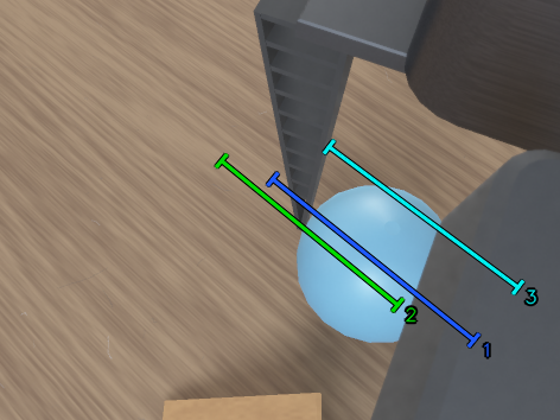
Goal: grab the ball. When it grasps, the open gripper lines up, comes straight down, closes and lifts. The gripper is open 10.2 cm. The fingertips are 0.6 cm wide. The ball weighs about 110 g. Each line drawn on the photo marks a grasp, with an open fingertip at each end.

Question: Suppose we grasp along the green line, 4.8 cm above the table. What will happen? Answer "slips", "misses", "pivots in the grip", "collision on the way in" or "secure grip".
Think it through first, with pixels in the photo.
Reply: Open fingertips: (221, 160) and (397, 305)
Way in: a finger hits the ball at (410, 290).
Answer: collision on the way in
